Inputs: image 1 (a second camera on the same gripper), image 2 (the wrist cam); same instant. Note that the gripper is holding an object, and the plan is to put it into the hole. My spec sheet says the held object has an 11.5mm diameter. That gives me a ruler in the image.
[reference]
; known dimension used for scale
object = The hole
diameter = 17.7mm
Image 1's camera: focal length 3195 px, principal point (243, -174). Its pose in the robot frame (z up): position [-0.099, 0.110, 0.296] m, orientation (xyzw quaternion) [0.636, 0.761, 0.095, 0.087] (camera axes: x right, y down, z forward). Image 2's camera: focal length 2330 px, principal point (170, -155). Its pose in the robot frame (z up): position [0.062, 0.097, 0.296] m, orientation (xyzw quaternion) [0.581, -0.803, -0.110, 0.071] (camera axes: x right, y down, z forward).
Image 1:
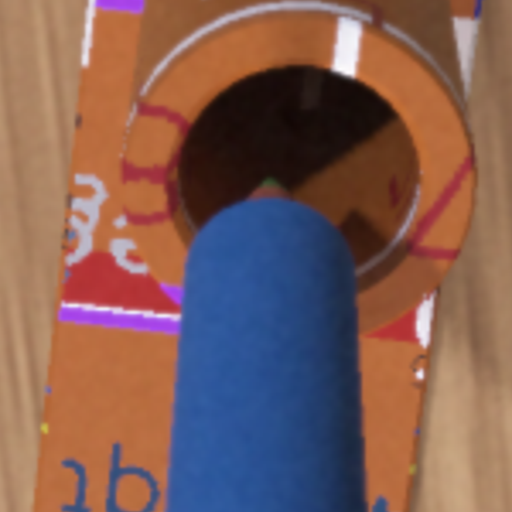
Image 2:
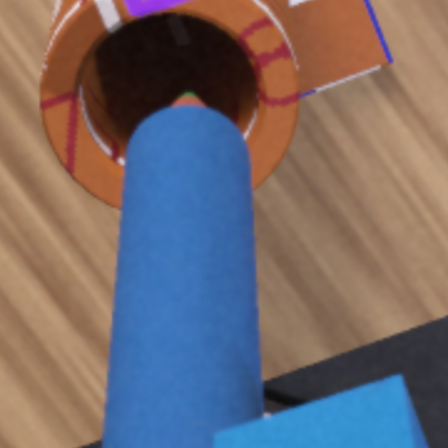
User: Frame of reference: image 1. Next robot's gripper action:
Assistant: It's lined up and straight, so guide it straight in.
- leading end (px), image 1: (270, 186)
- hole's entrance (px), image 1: (298, 184)
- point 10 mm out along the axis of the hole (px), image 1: (299, 236)
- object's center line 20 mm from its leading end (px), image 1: (269, 297)
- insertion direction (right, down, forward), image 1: [0.01, -0.25, 0.97]
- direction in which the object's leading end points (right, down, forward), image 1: [0.01, -0.26, 0.97]
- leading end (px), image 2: (188, 97)
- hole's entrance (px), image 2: (169, 100)
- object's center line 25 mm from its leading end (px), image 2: (187, 200)
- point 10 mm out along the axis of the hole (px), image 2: (168, 138)
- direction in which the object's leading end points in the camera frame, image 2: [0.01, -0.26, 0.97]
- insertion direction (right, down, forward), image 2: [0.01, -0.26, 0.97]
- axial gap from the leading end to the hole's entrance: 1.1 mm
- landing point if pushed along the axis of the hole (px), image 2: (188, 93)
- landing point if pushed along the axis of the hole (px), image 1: (270, 180)
